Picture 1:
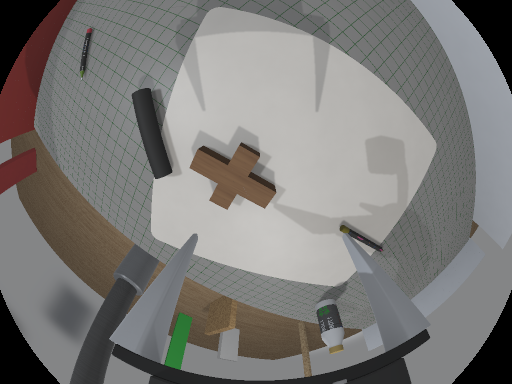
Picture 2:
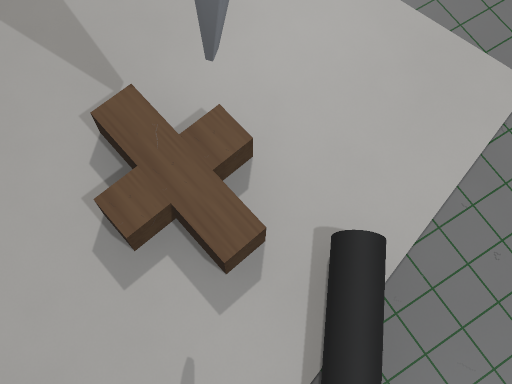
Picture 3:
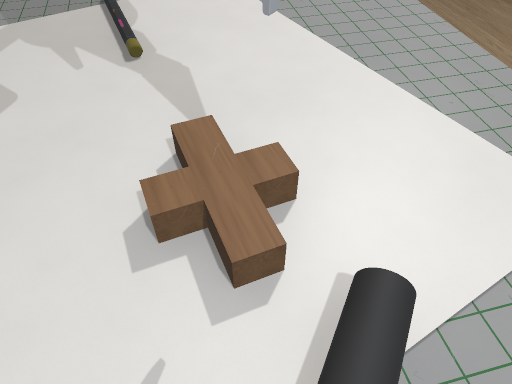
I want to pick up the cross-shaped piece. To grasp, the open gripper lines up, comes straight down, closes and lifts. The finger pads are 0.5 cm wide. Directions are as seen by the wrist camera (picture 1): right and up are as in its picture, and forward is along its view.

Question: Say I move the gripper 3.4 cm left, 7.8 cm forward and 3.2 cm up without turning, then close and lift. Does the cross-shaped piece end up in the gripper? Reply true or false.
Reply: true

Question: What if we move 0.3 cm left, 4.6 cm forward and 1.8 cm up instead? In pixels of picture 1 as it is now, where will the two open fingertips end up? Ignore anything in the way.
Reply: (209, 205) and (318, 206)

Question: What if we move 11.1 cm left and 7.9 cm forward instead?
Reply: (141, 215) and (213, 219)

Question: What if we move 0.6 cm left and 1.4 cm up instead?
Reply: (188, 215) and (336, 216)

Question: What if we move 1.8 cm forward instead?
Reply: (205, 230) and (332, 230)

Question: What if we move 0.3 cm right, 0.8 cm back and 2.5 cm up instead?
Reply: (196, 200) and (354, 201)

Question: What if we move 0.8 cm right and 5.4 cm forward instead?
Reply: (223, 222) and (324, 222)

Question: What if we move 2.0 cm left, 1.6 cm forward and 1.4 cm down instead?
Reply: (183, 245) and (310, 248)

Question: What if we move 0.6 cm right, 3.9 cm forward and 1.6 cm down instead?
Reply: (218, 243) and (328, 242)
